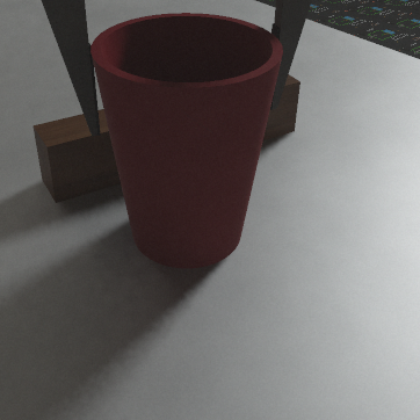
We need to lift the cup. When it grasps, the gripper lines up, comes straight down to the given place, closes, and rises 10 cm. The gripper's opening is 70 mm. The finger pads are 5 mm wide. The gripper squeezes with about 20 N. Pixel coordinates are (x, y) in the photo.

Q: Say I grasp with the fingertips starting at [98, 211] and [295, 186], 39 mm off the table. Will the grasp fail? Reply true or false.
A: true
